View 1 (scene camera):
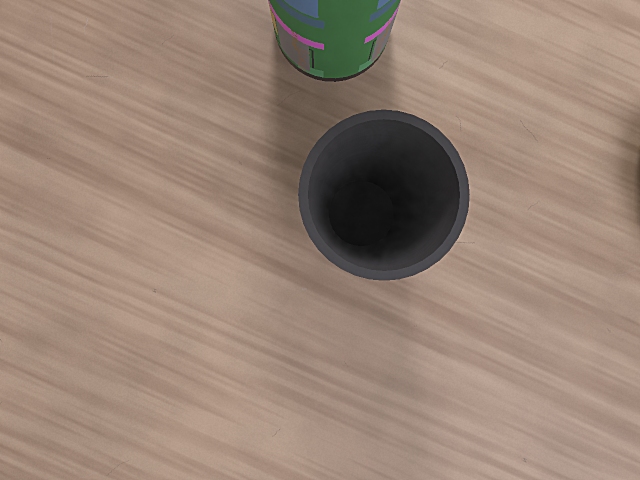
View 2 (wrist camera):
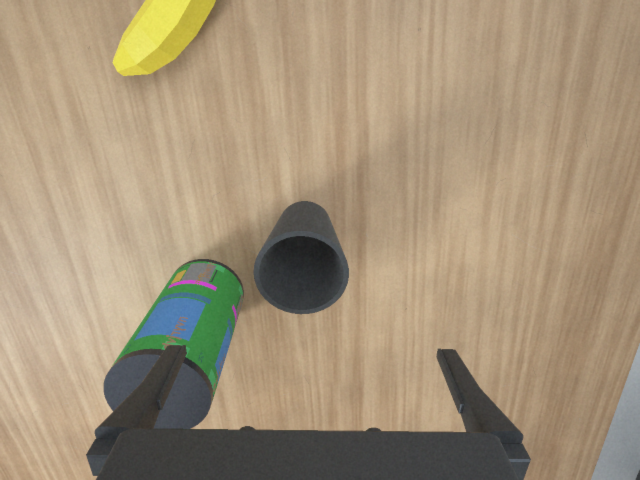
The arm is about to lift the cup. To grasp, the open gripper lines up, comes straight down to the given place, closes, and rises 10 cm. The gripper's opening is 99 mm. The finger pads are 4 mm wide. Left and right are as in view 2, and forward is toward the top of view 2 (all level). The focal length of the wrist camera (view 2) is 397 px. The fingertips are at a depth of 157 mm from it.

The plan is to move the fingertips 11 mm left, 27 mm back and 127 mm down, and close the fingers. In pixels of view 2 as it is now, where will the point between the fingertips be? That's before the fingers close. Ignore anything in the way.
(299, 261)

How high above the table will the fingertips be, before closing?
55 mm

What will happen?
It's held firmly, and lifts cleanly.

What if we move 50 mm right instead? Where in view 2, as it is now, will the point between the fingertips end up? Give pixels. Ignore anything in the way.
(439, 350)

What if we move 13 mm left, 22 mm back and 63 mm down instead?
(290, 306)

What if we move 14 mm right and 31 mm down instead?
(341, 305)

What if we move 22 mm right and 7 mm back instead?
(365, 363)

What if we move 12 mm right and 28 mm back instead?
(340, 402)

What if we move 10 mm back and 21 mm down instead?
(312, 337)

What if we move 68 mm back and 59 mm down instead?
(314, 374)

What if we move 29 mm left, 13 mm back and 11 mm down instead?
(247, 357)
